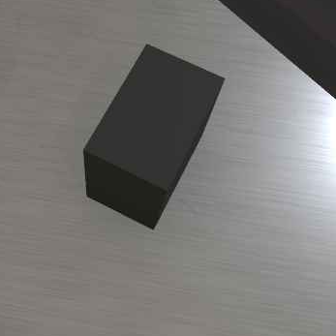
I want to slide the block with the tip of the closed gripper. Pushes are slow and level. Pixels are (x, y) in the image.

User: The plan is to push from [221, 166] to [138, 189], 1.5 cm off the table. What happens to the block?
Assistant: It slides, and turns clockwise by about 20° (seen from above).

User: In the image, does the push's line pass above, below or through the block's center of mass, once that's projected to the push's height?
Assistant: Below it

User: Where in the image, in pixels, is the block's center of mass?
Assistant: [150, 142]

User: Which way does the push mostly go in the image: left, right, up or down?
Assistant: left
